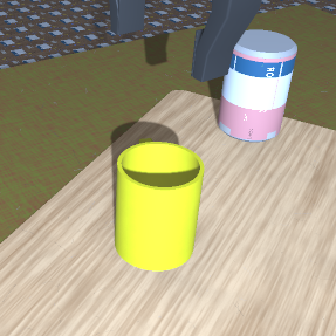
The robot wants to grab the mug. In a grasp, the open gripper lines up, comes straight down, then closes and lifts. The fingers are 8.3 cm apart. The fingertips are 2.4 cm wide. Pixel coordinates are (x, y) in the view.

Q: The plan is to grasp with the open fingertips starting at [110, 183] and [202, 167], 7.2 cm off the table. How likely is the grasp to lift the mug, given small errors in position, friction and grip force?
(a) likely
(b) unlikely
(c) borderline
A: a
